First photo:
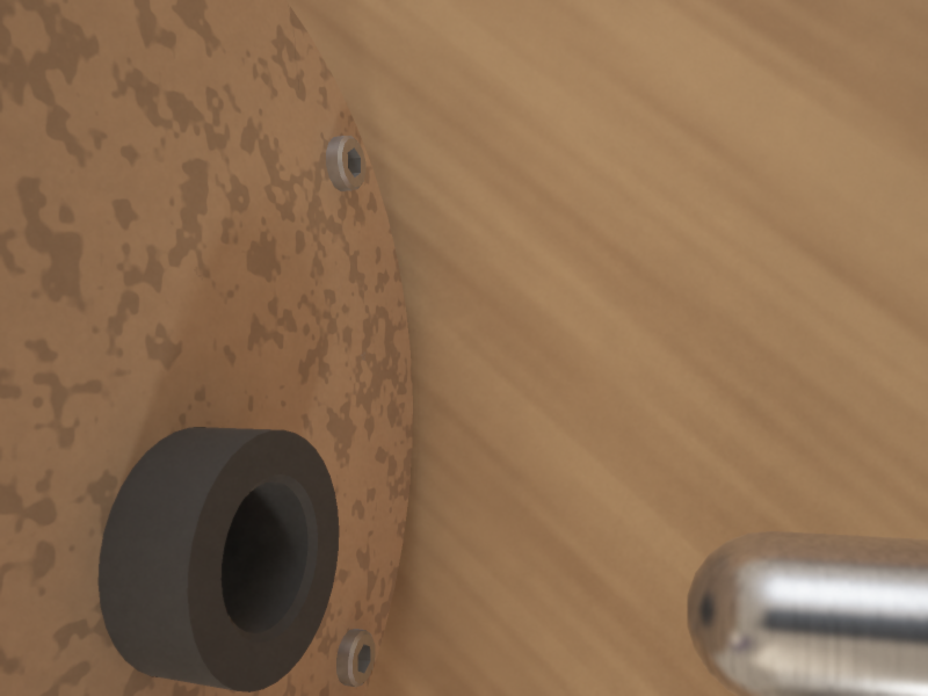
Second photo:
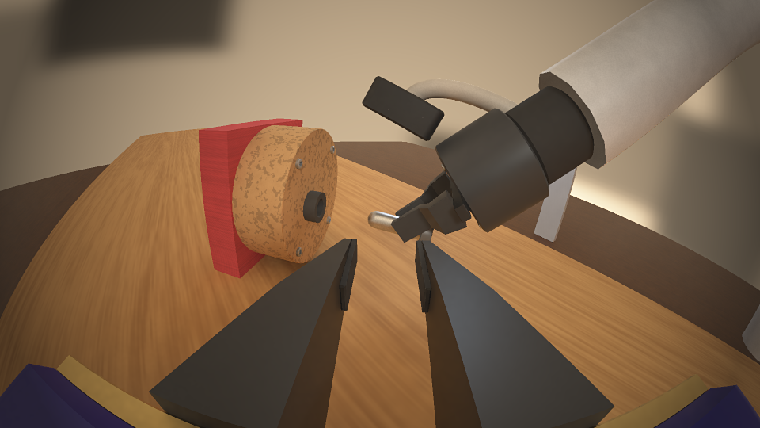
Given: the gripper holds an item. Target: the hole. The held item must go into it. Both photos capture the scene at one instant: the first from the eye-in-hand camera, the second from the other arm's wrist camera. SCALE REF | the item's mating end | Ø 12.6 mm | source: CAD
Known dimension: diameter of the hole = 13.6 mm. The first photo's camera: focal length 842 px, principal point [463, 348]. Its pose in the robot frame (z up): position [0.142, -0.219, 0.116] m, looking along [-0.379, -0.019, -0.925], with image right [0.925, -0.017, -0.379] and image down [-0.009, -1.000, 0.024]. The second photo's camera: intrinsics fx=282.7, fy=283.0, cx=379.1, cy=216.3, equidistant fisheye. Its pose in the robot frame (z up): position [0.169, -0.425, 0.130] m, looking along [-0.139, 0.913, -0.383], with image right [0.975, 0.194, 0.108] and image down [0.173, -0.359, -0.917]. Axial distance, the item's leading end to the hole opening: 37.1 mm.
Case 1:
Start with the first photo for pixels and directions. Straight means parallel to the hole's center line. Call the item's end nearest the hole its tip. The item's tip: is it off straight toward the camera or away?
Toward, by 5°.
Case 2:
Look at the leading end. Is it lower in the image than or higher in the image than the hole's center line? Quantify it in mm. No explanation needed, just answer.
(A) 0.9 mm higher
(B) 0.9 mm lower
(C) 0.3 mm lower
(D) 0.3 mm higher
B
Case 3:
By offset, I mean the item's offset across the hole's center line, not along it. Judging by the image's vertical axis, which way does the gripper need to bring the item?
Up
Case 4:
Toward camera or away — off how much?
0.8 mm away from the camera.
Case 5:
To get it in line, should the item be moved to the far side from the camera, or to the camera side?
To the camera side, 0.8 mm.
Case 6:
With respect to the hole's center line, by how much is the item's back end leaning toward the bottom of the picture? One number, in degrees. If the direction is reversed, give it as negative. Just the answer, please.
-1
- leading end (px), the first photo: [687, 610]
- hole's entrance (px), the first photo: [273, 556]
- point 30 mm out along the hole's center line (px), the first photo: [593, 589]
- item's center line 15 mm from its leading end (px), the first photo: [906, 628]
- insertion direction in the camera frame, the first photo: [-0.93, 0.01, 0.38]
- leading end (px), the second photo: [368, 217]
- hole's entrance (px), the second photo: [320, 207]
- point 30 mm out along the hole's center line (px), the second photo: [358, 214]
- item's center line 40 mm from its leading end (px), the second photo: [421, 232]
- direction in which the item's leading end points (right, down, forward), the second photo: [-0.96, -0.26, 0.11]
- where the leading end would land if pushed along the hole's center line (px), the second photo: [320, 208]
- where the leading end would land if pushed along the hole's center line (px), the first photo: [277, 567]
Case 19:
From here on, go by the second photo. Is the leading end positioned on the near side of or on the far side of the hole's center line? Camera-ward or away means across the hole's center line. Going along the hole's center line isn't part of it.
near side
